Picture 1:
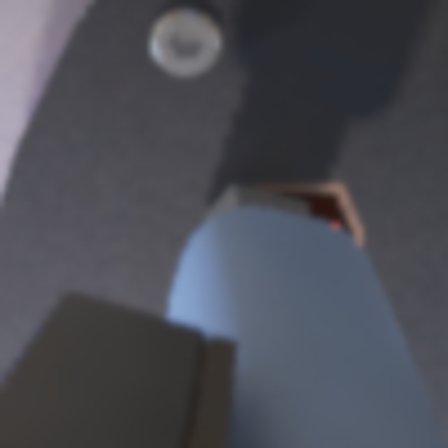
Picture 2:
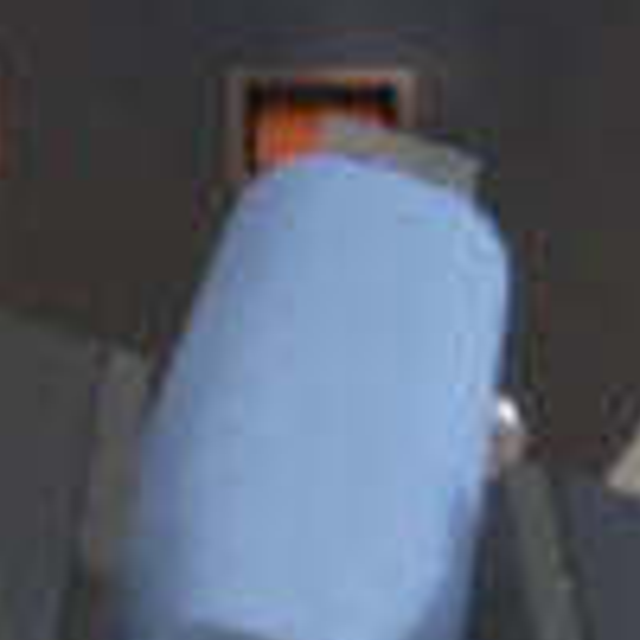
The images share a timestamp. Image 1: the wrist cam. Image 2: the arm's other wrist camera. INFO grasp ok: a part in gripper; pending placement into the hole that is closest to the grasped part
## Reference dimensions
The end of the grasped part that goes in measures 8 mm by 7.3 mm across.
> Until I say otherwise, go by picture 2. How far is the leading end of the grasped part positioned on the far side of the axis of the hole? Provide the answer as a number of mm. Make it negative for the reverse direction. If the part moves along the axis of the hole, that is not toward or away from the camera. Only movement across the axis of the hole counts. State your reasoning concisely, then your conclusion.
Picture 2: tip at x=382, y=198, hole at x=321, y=150
Picture 1: tip at x=255, y=237, hole at x=298, y=240
Let g be the gap along the axis, d the offset away from picture 2's camera, and s the offset to the right in picture 2
s ≈ 3.0 mm
In picture 2 it looks 2.6 mm out along the axis: 0.32 g + 0.95 d - 0.03 s = 2.6
In picture 1 it looks 0.0 mm out along the axis: 0.34 g - 0.93 d + 0.12 s = 0.0
Solving: g = 3.5 mm, d = 1.7 mm
Answer: 1.7
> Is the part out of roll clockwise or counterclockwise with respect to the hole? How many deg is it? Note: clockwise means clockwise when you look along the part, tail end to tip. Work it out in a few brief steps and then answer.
Across its tip, its midline runs from x=308, y=174 to x=456, y=223
Matched to the hole, that would run from x=305, y=195 to x=460, y=202
So it's rolled about 16° clockwise
Answer: Clockwise, 16°
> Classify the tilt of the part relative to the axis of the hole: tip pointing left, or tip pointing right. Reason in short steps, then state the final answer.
Tip at x=382, y=198
30 mm back along its center line: x=316, y=448
If it were straight, that would be at x=408, y=445
The difference has a component of 92.3 px left
At about 24.32 px/mm, that's 92.3 / 24.32 = 3.8 mm
Its tail end leans asin(3.8 / 30) = 7° that way, so its tip points right
Answer: Right
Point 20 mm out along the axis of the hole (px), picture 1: x=293, y=345
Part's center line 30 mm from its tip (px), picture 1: x=300, y=406
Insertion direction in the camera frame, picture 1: [0.02, -0.17, 0.98]
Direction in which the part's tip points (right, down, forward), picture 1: [-0.10, -0.16, 0.98]
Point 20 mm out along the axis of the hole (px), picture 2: x=327, y=291
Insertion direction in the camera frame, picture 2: [0.02, -0.17, 0.98]
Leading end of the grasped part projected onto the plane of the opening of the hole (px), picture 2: x=380, y=176
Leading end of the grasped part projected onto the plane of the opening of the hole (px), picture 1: x=257, y=222
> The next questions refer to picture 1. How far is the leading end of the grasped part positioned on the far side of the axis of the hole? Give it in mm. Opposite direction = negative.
-1.2
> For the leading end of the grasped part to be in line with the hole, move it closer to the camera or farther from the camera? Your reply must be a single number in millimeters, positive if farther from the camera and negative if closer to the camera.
1.2
